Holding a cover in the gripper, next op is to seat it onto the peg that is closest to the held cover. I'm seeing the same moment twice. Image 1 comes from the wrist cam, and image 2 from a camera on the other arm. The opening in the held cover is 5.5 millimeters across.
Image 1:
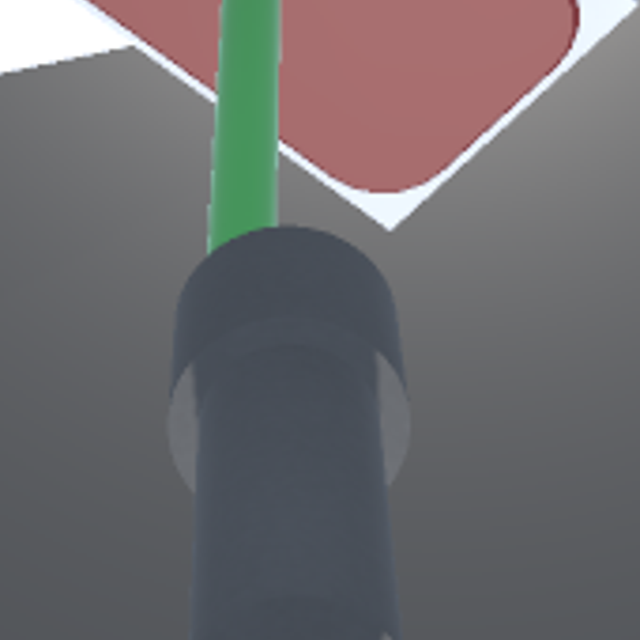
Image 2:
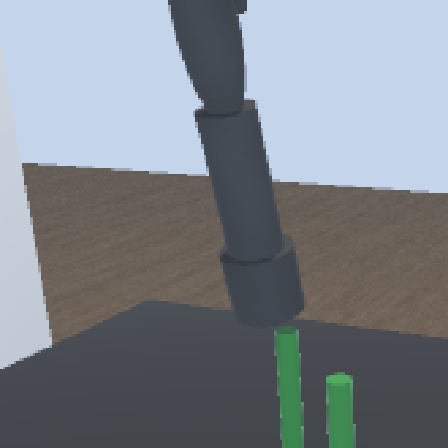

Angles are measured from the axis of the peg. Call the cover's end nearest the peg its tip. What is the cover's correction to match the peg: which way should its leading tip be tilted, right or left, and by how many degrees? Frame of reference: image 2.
Left, 7 degrees
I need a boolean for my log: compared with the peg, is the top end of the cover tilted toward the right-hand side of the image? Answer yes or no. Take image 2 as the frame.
no
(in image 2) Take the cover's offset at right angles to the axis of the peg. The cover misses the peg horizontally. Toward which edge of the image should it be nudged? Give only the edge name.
right
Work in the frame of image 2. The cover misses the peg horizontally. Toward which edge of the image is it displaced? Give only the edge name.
left
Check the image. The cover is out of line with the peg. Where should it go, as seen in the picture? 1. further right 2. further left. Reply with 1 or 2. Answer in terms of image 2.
1
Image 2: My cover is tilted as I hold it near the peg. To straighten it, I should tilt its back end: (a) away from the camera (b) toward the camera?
a
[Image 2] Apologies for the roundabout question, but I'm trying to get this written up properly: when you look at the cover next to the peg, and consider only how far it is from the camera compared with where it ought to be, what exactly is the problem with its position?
It's too far from the camera
